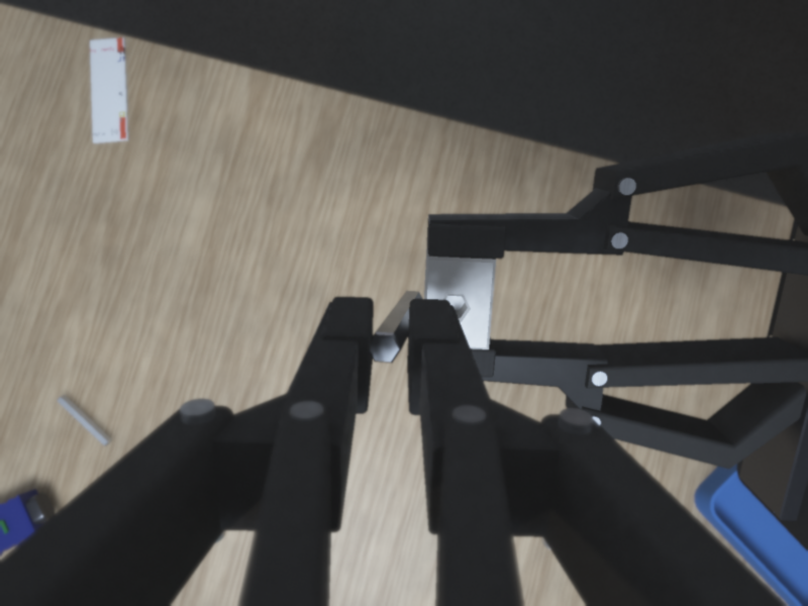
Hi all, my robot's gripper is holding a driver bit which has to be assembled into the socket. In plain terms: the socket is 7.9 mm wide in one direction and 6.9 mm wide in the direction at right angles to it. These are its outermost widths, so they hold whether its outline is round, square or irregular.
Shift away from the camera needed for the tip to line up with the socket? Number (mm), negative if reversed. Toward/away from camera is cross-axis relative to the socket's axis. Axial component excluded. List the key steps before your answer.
Tip at (412, 301), socket at (454, 308)
Gap along the axis ≈ 0.5 mm
Pushed straight in, it lands at (412, 300)
Its miss has a component of 7.4 px toward the camera
Scale that way ≈ 3.25 px/mm
Offset = 7.4 / 3.25 = 2.3 mm
Final answer: 2.3

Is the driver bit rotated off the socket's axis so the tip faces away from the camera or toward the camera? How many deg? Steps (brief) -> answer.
Tip at (412, 301)
50 mm back along its center line: (385, 345)
If it were straight, that would be at (404, 367)
The difference has a component of 21.2 px toward the camera
At about 4.48 px/mm, that's 21.2 / 4.48 = 4.7 mm
Its rear end leans asin(4.7 / 50) = 5° that way, so its tip points away from the camera
Final answer: Away, 5 degrees

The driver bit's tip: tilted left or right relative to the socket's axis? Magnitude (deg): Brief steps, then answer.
Tip at (412, 301)
50 mm back along its center line: (385, 345)
If it were straight, that would be at (404, 367)
The difference has a component of 18.9 px left
At about 4.78 px/mm, that's 18.9 / 4.78 = 4.0 mm
Its rear end leans asin(4.0 / 50) = 5° that way, so its tip points right
Final answer: Right, 5 degrees

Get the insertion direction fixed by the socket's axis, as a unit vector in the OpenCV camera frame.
[0.05, -0.28, 0.96]
